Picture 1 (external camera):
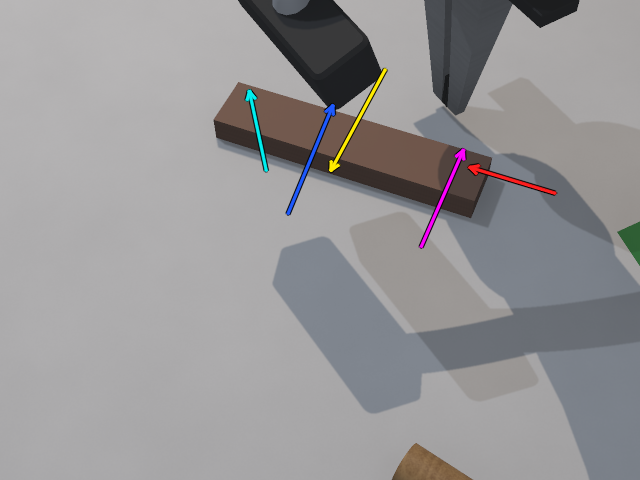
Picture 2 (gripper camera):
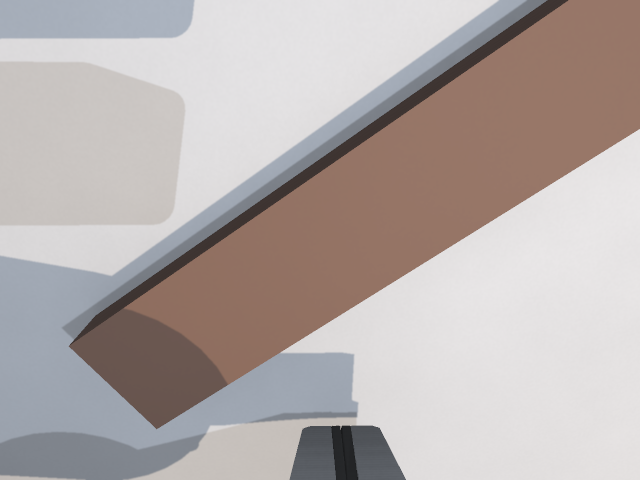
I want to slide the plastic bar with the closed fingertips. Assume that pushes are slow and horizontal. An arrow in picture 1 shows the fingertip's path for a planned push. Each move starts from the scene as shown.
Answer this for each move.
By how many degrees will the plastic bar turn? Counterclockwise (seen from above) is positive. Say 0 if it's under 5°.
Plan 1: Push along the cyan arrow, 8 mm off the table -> -22
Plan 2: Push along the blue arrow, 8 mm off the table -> -34
